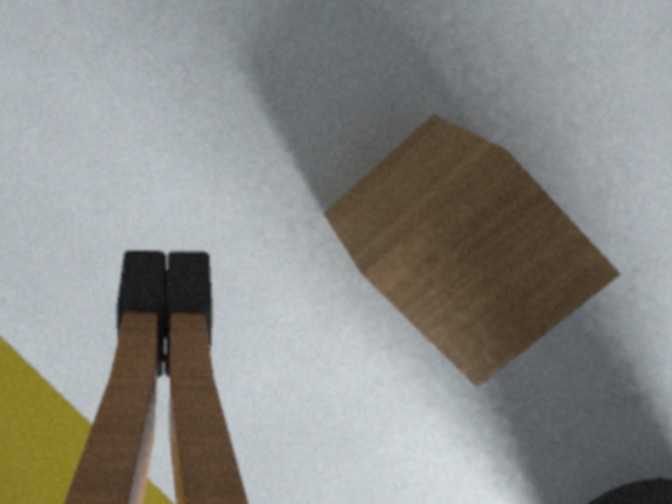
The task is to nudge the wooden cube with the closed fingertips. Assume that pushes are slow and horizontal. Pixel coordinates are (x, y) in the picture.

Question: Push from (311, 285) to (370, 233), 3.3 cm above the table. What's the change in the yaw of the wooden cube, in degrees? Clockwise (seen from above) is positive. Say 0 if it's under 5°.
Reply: 19
